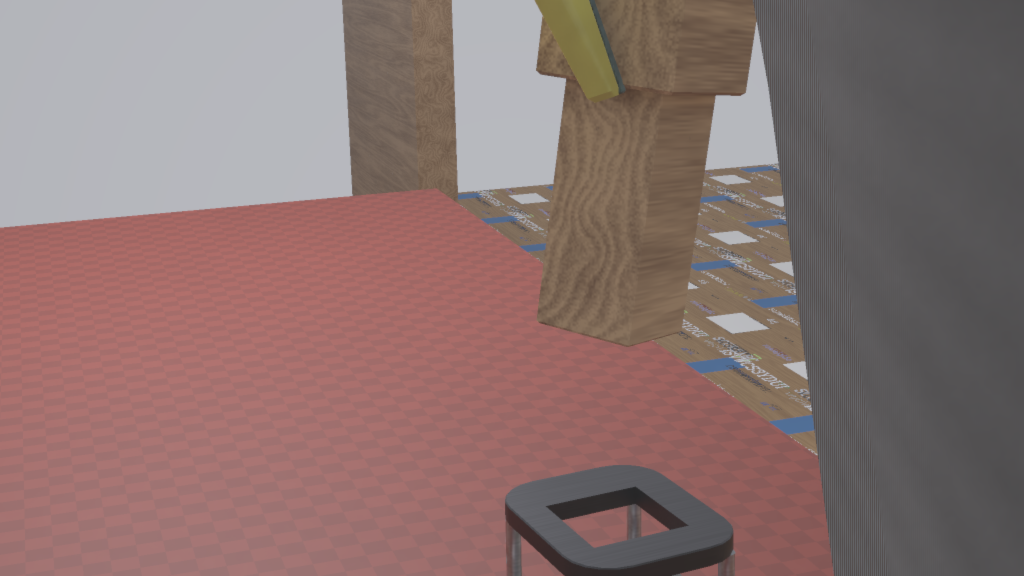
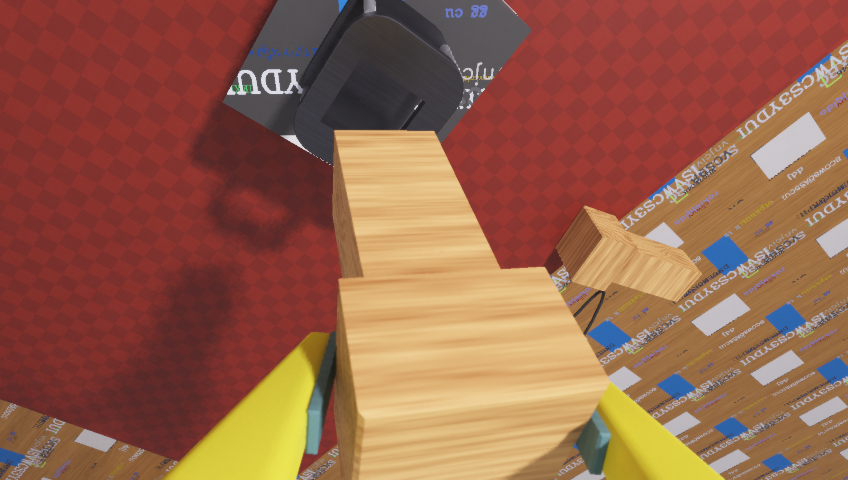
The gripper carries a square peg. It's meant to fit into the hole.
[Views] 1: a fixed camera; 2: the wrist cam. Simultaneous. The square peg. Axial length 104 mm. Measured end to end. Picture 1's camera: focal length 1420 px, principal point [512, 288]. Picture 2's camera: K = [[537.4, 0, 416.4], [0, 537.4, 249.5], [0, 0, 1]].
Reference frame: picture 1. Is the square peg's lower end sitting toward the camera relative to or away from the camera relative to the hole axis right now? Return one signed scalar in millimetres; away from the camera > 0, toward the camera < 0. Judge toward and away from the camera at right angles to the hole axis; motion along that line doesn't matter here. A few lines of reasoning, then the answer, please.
Picture 1: tip at [609, 328], hole at [615, 515]
Picture 2: tip at [380, 172], hole at [372, 111]
Let g be the gap along the axis, d the offset away from picture 1's camera, and s the offset to the right in picture 1
s ≈ -1.8 mm
In picture 1 it looks 54.8 mm out along the axis: 0.9 g + 0.43 d = 54.8
In picture 2 it looks 1.7 mm across the axis (right is positive): 0.91 d + 0.42 s = 1.7
Solving: g = 59.6 mm, d = 2.7 mm
Final answer: 2.7
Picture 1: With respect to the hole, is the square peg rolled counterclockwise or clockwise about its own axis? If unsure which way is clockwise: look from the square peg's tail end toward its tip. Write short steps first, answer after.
Across its tip, its midline runs from [567, 316] to [653, 339]
Matched to the hole, that would run from [585, 315] to [634, 341]
So it's rolled about 30° counterclockwise
Final answer: counterclockwise
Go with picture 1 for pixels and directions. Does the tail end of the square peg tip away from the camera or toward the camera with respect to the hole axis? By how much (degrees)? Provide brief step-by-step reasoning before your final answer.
Tip at [609, 328]
50 mm back along its center line: [631, 160]
If it were straight, that would be at [609, 161]
The difference has a component of 2.6 px away from the camera
At about 0.67 px/mm, that's 2.6 / 0.67 = 3.9 mm
Its tail end leans asin(3.9 / 50) = 4° that way, so its tip points toward the camera
Final answer: away, 4 degrees
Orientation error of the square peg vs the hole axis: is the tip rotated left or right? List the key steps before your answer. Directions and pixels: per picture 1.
Tip at [609, 328]
50 mm back along its center line: [631, 160]
If it were straight, that would be at [609, 161]
The difference has a component of 22.8 px right
At about 3.49 px/mm, that's 22.8 / 3.49 = 6.5 mm
Its tail end leans asin(6.5 / 50) = 7° that way, so its tip points left
Final answer: left
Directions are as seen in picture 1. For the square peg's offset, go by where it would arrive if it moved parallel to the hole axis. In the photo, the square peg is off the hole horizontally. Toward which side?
The left side
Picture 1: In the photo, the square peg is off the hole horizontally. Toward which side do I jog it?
The right side
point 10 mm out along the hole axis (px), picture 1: [615, 485]
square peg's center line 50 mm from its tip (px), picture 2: [411, 275]
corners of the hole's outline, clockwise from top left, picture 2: [361, 57], [425, 102], [382, 159], [319, 121]
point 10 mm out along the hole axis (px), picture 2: [373, 121]
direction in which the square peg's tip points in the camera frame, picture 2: [-0.21, -0.65, 0.73]
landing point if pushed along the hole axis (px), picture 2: [376, 105]
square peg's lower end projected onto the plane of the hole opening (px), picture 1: [609, 511]
